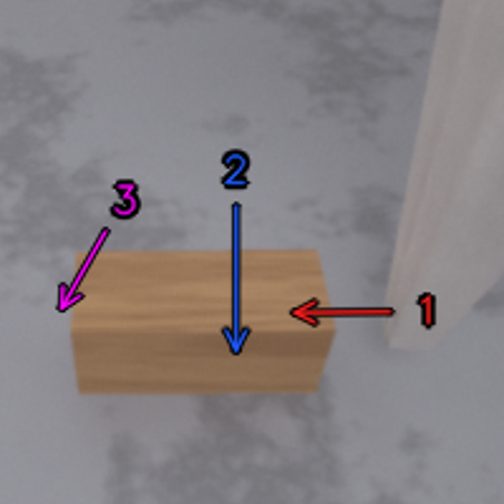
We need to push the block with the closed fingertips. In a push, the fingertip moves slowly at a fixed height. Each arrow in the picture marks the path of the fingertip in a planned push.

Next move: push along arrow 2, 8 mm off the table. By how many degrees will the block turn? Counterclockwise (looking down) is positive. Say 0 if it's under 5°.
-42
